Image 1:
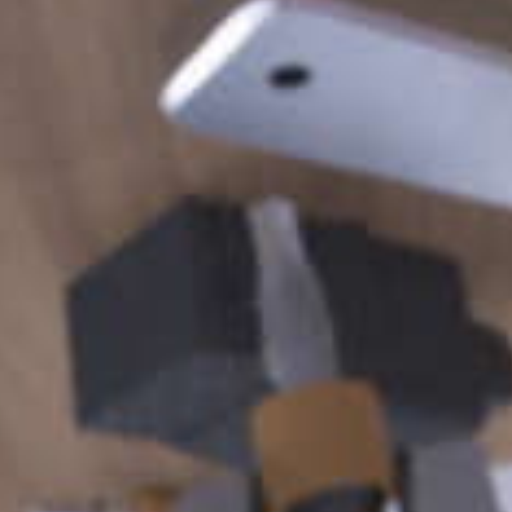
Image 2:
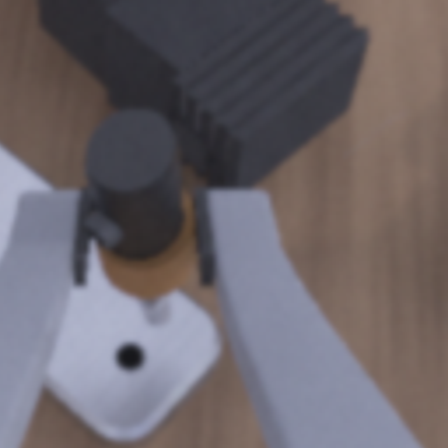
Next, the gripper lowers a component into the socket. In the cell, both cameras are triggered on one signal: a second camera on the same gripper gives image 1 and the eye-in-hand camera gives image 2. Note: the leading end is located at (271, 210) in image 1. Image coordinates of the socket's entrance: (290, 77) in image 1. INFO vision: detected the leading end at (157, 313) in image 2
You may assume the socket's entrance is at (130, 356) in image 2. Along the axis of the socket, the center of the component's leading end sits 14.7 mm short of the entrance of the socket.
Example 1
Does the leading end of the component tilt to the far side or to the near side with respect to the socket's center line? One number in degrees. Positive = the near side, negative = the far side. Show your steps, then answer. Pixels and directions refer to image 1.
Leading end at (271, 210)
30 mm back along its center line: (326, 468)
If it were straight, that would be at (306, 479)
The difference has a component of 6.8 px to the near side
At about 2.99 px/mm, that's 6.8 / 2.99 = 2.3 mm
Its back end leans asin(2.3 / 30) = 4° that way, so its leading end points to the far side
=> -4
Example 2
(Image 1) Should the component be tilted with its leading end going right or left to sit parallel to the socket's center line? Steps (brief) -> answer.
Leading end at (271, 210)
30 mm back along its center line: (326, 468)
If it were straight, that would be at (306, 479)
The difference has a component of 21.6 px right
At about 9.96 px/mm, that's 21.6 / 9.96 = 2.2 mm
Its back end leans asin(2.2 / 30) = 4° that way, so its leading end points left
=> right
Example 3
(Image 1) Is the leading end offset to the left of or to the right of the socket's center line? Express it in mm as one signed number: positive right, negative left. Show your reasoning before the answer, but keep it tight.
Leading end at (271, 210), socket at (290, 77)
Gap along the axis ≈ 14.7 mm
Pushed straight in, it lands at (255, 89)
Its miss has a component of 36.6 px left
Scale that way ≈ 9.17 px/mm
Offset = 36.6 / 9.17 = 4.0 mm
=> -4.0
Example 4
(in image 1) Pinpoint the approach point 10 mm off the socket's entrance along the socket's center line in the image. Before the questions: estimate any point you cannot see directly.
(301, 159)
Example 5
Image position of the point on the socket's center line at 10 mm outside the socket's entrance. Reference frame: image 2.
(130, 332)
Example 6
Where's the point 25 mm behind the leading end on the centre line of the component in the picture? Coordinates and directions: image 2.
(147, 248)
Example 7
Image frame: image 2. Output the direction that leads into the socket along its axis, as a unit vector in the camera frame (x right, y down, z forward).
[-0.01, 0.47, 0.88]
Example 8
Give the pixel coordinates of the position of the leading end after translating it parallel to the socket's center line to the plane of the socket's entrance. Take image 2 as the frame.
(155, 350)
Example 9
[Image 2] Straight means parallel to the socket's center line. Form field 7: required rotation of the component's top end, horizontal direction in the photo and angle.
Right, 4°
